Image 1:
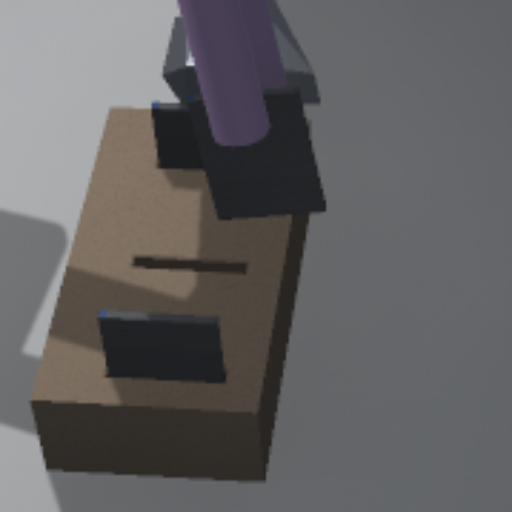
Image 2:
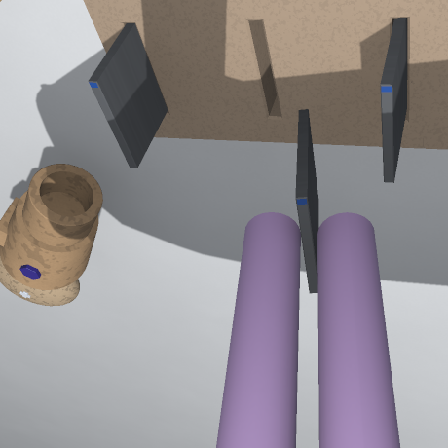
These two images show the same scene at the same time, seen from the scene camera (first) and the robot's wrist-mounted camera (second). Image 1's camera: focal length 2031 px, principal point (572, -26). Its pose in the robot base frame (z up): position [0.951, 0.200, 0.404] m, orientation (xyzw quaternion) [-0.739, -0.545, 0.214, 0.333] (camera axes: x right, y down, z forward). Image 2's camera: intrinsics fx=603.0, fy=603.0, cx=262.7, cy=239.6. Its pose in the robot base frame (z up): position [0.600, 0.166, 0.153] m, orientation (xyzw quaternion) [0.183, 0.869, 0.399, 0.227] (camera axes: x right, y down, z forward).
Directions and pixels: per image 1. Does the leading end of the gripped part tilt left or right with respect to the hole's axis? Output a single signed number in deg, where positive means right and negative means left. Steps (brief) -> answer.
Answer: Leading end at (272, 213)
10 mm back along its center line: (263, 177)
If it were straight, that would be at (270, 184)
The difference has a component of 5.9 px left
At about 4.67 px/mm, that's 5.9 / 4.67 = 1.3 mm
Its back end leans asin(1.3 / 10) = 7° that way, so its leading end points right
Answer: 7
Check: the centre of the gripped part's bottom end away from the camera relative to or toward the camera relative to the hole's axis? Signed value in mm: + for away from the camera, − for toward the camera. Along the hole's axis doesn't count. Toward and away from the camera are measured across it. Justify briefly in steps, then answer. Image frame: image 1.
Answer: Image 1: leading end at (272, 213), hole at (190, 264)
Image 2: leading end at (309, 156), hole at (265, 73)
Let g be the gap along the axis, d the offset away from image 1's camera, and s the offset to the right in image 1
s ≈ 18.8 mm
In image 1 it looks 8.1 mm out along the axis: 0.63 g + 0.78 d - 0.03 s = 8.1
In image 2 it looks 13.0 mm out along the axis: 0.64 g - 0.51 d + 0.57 s = 13.0
Solving: g = 7.6 mm, d = 5.0 mm
Answer: 5.0
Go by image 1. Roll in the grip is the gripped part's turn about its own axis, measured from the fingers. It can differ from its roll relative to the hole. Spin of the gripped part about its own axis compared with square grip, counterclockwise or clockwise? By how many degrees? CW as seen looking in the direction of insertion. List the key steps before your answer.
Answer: Across its leading end, its midline runs from (219, 218) to (326, 209)
Square in the fingers, that would run from (220, 214) to (324, 213)
So it's rolled about 6° counterclockwise
Answer: 6° counterclockwise
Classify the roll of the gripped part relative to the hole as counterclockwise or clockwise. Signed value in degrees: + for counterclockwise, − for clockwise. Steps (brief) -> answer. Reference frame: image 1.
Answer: Across its leading end, its midline runs from (219, 218) to (326, 209)
Matched to the hole, that would run from (219, 218) to (326, 209)
So it's rolled about 0°
Answer: 0
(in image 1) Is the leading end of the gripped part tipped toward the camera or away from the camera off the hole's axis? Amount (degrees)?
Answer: 15° toward
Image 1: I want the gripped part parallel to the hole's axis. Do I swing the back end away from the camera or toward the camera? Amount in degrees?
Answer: 15° toward
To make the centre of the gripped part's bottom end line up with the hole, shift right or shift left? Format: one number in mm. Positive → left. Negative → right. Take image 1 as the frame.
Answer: 18.8
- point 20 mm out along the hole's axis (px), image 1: (182, 204)
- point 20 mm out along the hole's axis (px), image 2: (240, 135)
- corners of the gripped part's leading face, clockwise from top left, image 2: (298, 109), (308, 108), (318, 198), (310, 198)
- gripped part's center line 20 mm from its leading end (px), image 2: (308, 209)
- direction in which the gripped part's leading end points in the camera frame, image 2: [0.06, -0.65, 0.76]
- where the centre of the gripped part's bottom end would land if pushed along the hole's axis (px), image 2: (315, 134)
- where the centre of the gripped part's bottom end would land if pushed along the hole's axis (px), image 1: (274, 235)
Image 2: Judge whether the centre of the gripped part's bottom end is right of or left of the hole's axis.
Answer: right
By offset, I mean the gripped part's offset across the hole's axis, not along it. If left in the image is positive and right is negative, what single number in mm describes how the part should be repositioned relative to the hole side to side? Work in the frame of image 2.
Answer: +15.3 mm
